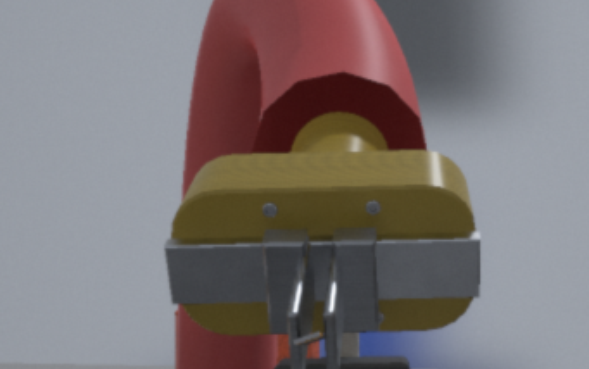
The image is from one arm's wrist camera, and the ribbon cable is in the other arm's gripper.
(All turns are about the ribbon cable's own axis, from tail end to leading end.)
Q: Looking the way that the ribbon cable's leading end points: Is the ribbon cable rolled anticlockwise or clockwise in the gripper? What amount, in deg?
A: clockwise, 18°
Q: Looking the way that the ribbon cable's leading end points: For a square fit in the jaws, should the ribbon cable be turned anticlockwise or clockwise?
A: anticlockwise
